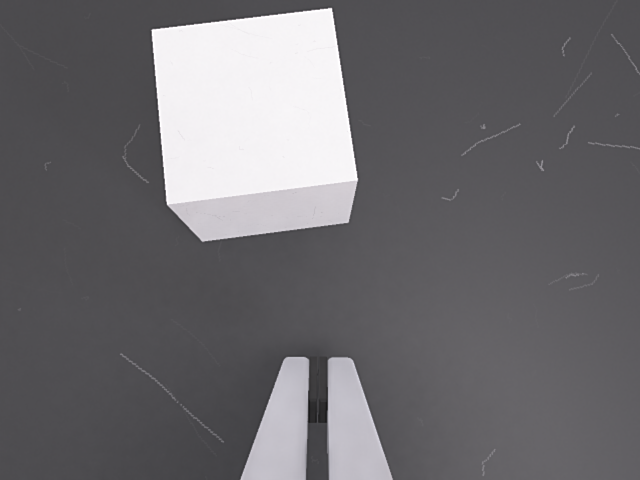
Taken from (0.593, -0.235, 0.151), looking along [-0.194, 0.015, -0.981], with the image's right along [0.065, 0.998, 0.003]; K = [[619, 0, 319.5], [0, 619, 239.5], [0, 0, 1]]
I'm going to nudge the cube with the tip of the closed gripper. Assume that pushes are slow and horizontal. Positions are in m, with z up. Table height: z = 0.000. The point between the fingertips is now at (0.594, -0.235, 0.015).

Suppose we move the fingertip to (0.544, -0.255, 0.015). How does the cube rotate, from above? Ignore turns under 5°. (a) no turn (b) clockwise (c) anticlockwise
b
